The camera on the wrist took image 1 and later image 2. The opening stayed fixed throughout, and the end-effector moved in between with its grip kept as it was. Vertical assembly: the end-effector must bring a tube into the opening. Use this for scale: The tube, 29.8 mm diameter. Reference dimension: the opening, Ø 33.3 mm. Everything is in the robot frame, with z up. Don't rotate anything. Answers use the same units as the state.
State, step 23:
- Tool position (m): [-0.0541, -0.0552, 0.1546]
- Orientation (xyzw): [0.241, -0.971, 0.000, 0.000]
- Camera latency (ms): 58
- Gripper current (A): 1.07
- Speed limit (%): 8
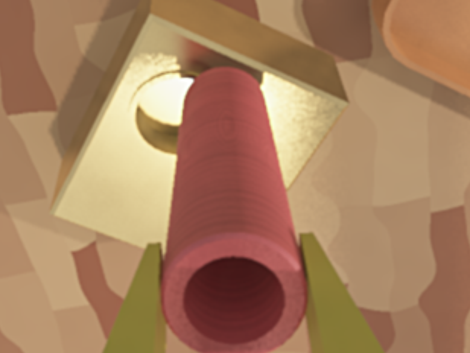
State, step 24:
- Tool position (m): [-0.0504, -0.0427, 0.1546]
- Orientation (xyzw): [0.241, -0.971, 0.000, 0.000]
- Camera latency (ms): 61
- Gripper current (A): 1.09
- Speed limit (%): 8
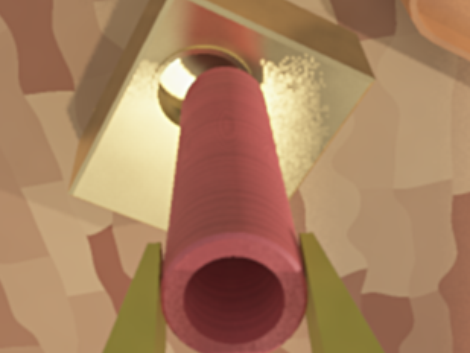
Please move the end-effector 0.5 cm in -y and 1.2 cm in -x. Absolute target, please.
[-0.0624, -0.0477, 0.1546]

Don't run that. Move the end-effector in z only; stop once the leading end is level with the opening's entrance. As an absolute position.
[-0.0504, -0.0427, 0.1459]

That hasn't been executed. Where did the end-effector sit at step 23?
[-0.0541, -0.0552, 0.1546]
